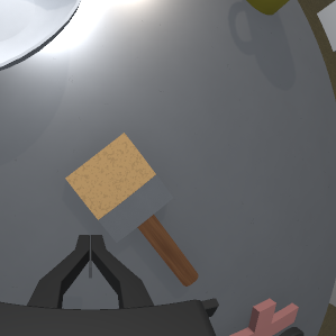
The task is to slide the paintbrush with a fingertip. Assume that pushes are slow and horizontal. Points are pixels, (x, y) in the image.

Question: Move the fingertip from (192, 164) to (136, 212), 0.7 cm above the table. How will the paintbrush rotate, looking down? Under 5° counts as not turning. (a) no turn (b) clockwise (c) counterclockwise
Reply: a
